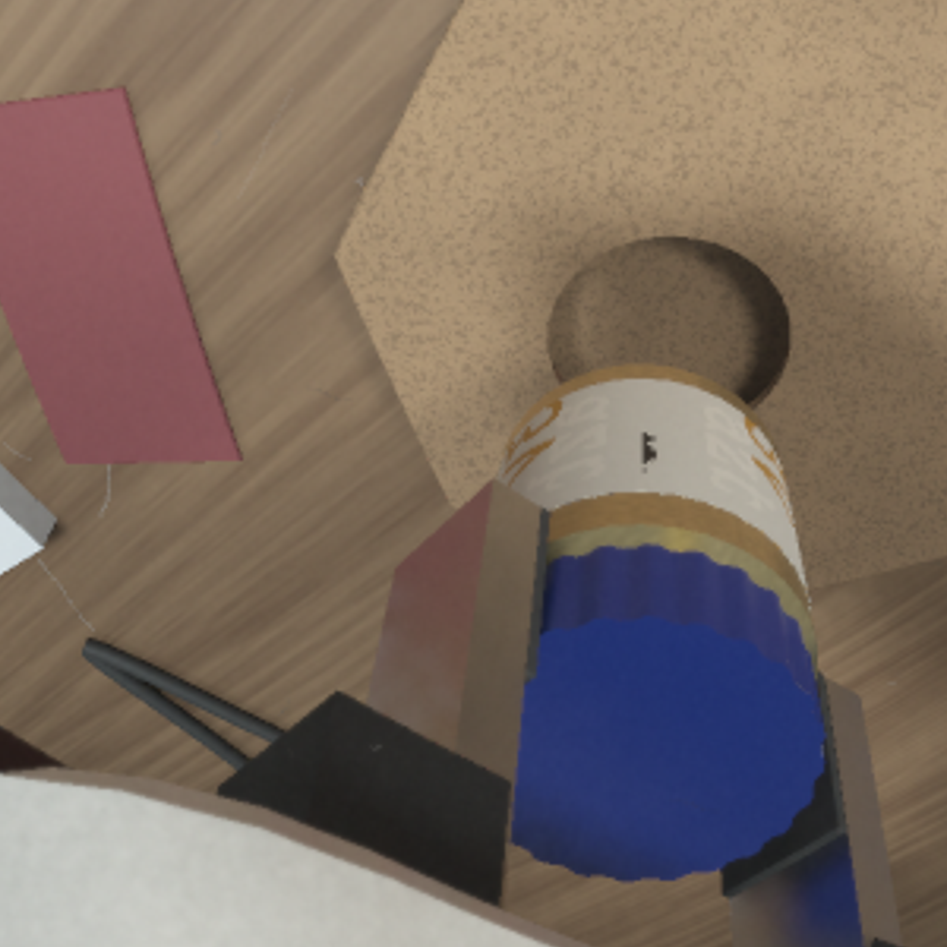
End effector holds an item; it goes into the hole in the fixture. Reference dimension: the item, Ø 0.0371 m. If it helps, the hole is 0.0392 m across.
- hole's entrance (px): (669, 342)
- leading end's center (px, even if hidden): (641, 485)
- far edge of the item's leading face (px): (643, 587)
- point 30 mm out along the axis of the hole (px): (673, 461)
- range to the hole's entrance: 20.3 cm
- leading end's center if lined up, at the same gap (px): (675, 511)
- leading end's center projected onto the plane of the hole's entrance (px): (641, 318)
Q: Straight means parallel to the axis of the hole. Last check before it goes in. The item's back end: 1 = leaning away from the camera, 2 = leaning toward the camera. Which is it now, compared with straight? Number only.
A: 2
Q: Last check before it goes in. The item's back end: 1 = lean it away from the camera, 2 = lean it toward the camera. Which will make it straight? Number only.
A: 1
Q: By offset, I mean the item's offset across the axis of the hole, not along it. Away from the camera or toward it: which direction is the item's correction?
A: Away from the camera.
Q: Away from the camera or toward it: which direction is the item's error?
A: Toward the camera.
